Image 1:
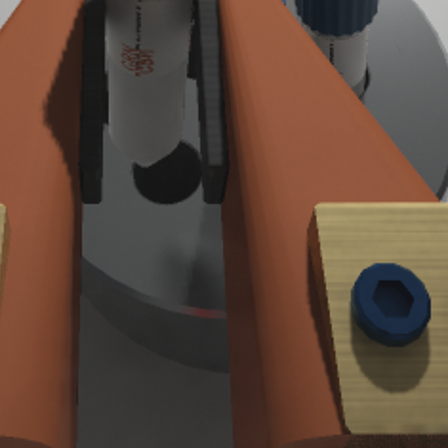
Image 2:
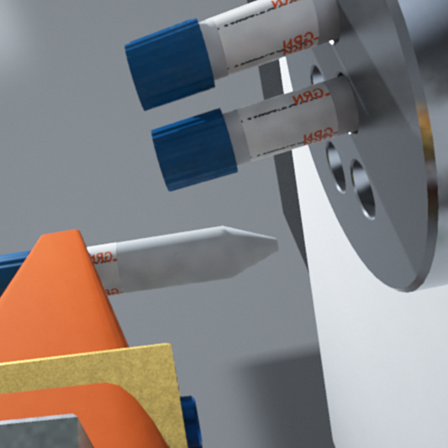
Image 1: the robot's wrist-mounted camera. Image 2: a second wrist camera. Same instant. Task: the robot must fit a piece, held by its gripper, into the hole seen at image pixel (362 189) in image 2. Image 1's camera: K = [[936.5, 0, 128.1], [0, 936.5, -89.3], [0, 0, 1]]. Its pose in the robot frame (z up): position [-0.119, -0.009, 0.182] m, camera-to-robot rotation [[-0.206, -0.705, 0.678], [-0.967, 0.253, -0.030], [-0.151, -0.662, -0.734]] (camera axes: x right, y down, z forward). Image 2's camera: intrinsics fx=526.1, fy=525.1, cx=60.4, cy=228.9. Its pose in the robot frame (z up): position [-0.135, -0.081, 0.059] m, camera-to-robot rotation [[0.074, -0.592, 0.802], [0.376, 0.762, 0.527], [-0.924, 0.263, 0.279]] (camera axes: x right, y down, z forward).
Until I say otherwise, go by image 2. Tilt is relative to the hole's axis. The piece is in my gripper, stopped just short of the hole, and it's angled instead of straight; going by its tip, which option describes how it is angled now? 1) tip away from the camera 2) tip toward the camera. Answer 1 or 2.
1

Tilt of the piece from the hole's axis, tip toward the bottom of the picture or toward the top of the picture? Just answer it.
Down

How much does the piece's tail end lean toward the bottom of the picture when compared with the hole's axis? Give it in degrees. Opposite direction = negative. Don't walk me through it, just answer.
-6

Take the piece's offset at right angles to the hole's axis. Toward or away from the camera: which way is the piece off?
Toward the camera

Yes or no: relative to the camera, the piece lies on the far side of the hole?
No

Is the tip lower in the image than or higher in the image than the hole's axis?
Lower

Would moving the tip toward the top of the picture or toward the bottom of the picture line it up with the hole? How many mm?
6.5 mm up
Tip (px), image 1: [145, 159]
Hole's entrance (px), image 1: [167, 170]
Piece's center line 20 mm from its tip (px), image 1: [146, 90]
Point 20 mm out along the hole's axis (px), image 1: [152, 112]
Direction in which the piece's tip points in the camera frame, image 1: [0.00, 0.67, 0.74]
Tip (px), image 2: [276, 244]
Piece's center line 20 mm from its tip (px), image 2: [177, 259]
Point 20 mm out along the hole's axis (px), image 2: [259, 216]
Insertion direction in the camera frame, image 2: [0.92, -0.26, -0.28]
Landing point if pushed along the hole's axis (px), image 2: [377, 220]
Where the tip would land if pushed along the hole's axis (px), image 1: [160, 210]
